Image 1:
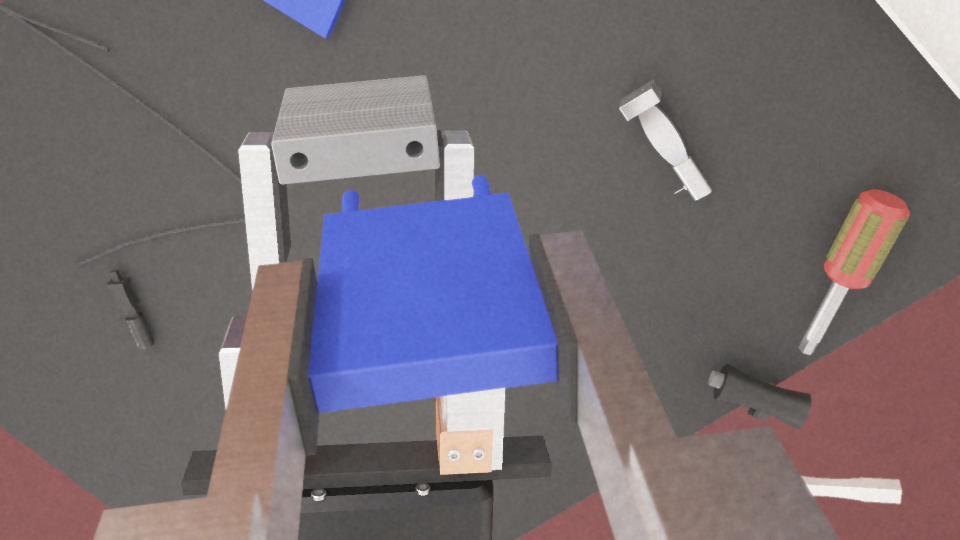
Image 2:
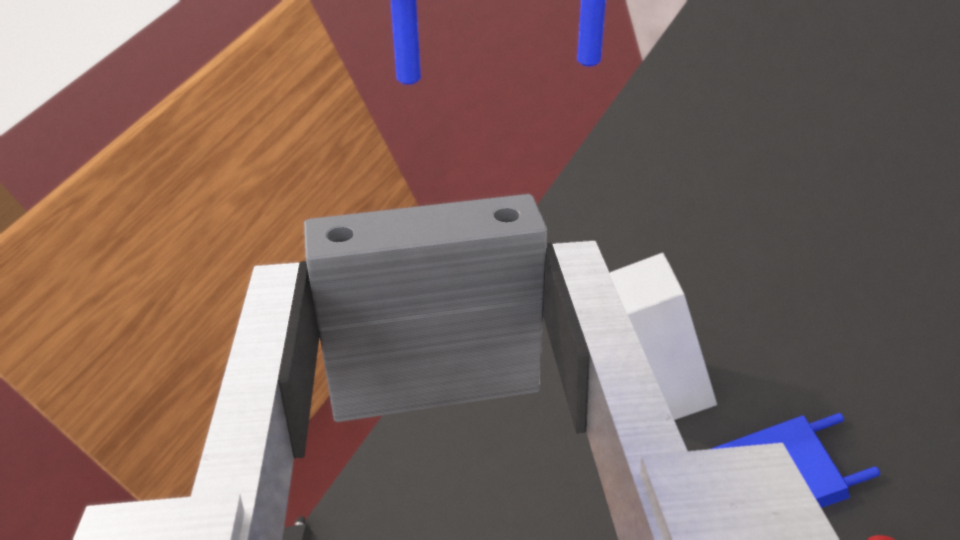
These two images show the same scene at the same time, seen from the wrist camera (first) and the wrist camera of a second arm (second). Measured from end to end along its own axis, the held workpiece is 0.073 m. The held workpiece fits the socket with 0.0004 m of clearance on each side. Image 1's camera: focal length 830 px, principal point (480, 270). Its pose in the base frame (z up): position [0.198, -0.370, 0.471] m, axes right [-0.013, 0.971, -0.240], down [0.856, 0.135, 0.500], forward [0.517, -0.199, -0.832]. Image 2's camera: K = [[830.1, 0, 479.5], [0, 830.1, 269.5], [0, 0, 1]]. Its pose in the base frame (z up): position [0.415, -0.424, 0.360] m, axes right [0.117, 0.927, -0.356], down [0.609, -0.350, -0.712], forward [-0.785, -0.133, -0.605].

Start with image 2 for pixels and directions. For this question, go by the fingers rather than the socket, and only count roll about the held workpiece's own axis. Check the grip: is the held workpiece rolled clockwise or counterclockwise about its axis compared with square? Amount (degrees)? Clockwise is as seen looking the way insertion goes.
Counterclockwise, 1°

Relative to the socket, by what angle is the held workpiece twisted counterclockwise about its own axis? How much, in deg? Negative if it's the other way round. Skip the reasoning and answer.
1

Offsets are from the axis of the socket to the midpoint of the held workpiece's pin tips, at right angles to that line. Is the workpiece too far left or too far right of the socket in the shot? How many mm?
Right, 14.1 mm

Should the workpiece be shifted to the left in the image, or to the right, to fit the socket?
It should be shifted to the left.

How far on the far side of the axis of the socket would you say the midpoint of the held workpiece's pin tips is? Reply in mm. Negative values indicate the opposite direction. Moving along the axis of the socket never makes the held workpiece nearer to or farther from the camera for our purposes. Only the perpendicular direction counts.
3.9

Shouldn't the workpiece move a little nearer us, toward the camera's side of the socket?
Yes

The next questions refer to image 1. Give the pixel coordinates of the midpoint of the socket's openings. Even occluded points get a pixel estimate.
(357, 155)

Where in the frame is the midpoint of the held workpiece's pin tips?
(415, 189)

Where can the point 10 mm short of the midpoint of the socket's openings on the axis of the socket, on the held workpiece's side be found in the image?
(356, 170)

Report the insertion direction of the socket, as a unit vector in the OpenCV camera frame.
[-0.11, -0.52, 0.85]

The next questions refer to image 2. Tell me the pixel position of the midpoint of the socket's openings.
(424, 223)

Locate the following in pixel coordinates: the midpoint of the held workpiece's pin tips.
(500, 71)

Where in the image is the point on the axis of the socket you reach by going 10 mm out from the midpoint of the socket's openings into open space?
(421, 177)

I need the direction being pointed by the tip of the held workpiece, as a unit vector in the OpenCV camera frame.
[0.01, 0.79, 0.61]

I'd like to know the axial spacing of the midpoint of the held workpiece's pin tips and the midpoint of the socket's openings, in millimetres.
27.9 mm

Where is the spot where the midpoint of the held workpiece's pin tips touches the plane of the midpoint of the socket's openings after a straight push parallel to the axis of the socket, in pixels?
(499, 209)

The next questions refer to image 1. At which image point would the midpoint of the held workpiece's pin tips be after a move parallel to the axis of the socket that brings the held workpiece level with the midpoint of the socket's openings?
(410, 144)

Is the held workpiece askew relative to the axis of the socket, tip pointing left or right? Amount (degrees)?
0°

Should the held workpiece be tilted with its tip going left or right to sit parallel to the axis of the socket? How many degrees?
0°
